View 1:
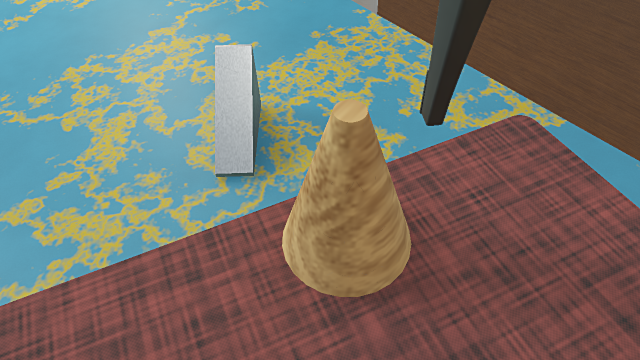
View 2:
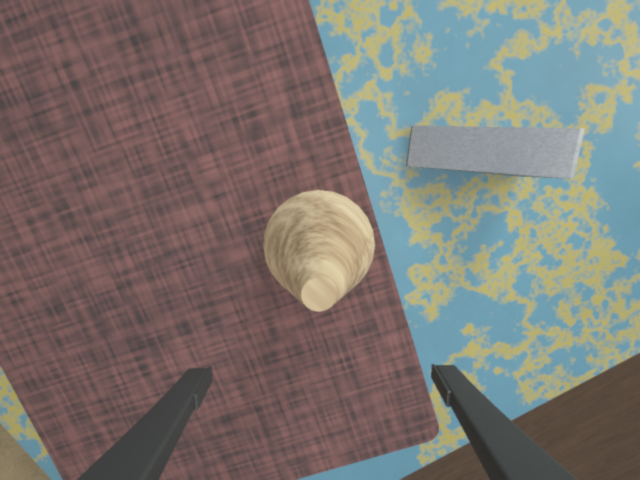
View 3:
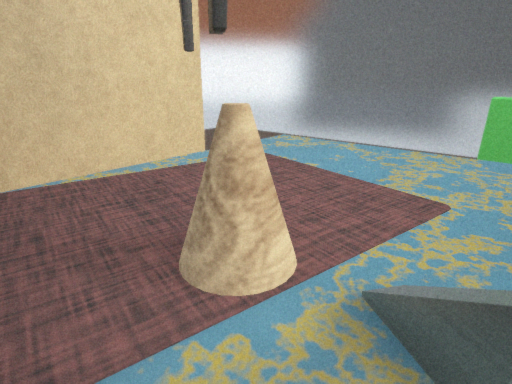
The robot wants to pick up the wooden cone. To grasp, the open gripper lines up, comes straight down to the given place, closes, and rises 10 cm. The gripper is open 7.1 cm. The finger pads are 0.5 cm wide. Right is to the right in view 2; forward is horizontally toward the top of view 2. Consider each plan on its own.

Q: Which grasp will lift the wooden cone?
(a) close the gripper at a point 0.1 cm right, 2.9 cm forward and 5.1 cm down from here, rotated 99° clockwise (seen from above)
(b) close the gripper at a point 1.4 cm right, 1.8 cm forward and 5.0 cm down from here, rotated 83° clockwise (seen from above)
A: (a)
